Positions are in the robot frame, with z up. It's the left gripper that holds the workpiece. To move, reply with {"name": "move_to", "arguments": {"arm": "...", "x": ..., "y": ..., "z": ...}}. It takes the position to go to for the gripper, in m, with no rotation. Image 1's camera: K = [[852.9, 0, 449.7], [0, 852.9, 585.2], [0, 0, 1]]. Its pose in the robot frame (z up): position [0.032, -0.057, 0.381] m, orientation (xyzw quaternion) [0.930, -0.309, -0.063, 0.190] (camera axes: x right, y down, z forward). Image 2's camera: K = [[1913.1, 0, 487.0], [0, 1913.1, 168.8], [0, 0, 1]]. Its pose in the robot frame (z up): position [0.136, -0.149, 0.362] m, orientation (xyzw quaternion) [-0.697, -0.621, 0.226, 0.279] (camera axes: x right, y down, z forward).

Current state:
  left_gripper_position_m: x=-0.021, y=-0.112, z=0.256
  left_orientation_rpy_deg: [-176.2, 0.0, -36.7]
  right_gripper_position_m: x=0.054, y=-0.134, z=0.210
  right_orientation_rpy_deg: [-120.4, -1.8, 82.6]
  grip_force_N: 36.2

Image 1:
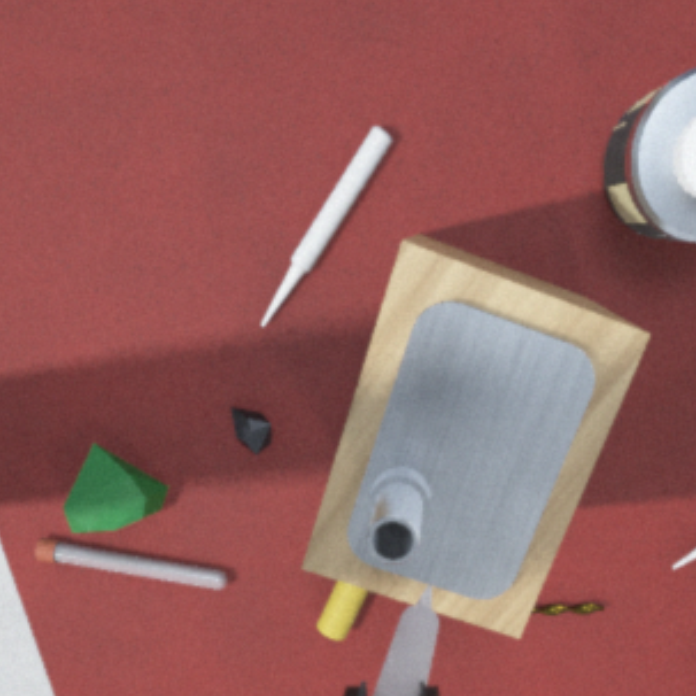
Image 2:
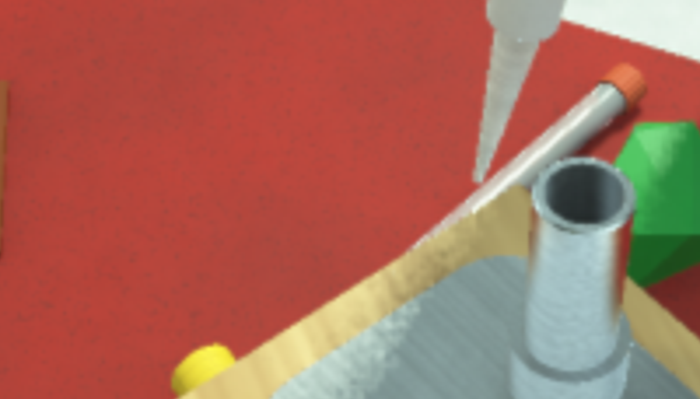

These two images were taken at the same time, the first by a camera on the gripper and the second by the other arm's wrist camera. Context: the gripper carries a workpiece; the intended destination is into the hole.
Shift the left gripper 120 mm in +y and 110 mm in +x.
{"name": "move_to", "arguments": {"arm": "left", "x": 0.089, "y": 0.008, "z": 0.256}}
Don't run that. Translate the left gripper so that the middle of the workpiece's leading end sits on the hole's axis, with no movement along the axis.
{"name": "move_to", "arguments": {"arm": "left", "x": -0.022, "y": -0.098, "z": 0.256}}
